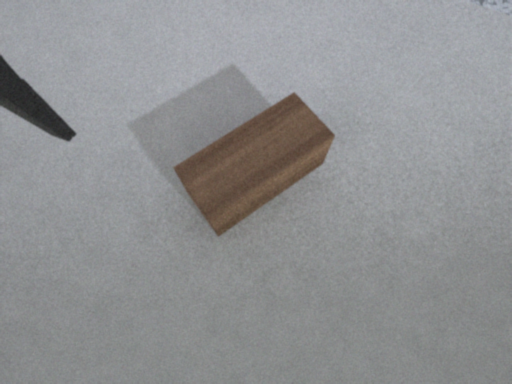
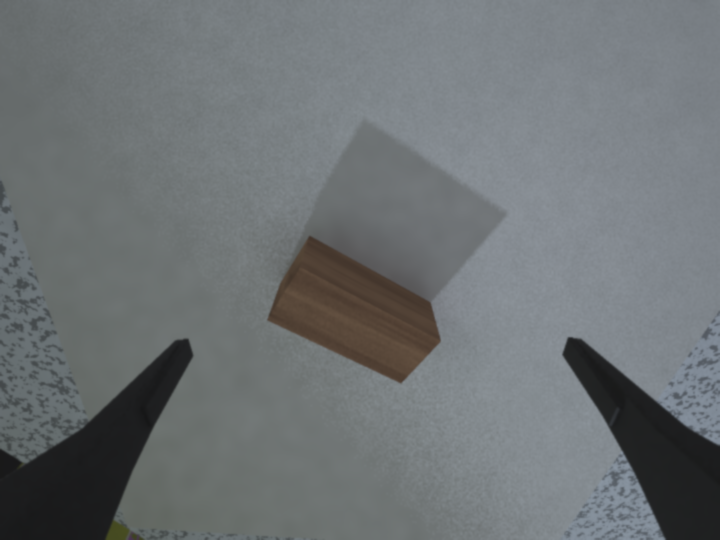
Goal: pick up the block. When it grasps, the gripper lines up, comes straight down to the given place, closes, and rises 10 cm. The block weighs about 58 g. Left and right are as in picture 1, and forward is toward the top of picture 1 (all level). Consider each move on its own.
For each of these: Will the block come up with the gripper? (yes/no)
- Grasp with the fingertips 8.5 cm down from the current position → no
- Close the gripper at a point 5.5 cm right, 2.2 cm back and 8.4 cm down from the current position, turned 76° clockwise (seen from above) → yes
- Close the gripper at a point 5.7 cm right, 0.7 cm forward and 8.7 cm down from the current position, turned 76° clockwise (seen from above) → no
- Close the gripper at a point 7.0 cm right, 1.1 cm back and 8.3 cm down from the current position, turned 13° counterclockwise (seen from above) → no
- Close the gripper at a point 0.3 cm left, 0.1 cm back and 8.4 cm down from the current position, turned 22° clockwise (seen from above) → no
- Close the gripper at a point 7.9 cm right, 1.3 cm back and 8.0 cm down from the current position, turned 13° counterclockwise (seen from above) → no
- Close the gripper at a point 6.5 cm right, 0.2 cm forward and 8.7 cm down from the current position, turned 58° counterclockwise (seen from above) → yes
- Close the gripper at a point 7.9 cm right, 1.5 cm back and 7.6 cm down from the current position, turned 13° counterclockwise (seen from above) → no
